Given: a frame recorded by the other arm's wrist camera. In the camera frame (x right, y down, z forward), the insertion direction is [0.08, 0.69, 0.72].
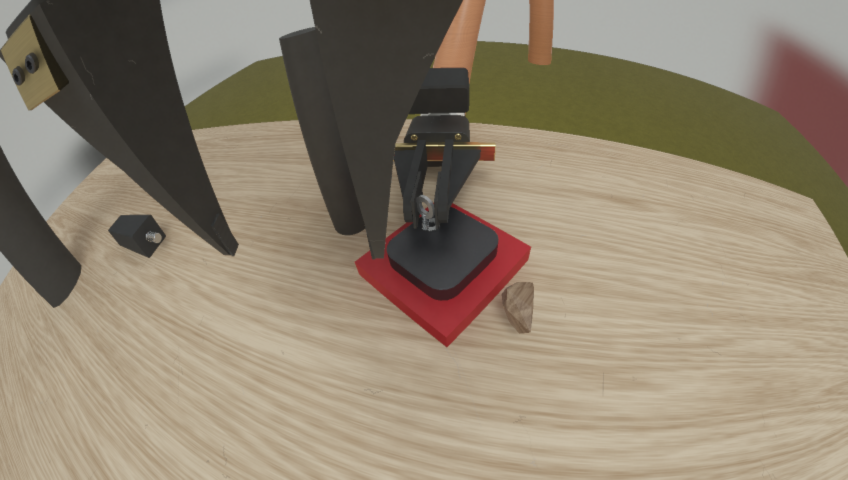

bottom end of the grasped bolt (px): [425, 228]
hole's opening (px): [431, 224]
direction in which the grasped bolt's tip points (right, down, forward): [0.01, 0.72, 0.69]
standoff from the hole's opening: 0.0023 m
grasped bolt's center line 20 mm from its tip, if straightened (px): [422, 203]
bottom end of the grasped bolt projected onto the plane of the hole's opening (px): [425, 230]
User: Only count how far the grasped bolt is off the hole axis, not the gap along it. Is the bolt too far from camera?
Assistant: No
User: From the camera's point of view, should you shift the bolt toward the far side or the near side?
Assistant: The far side
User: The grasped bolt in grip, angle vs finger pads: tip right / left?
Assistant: left
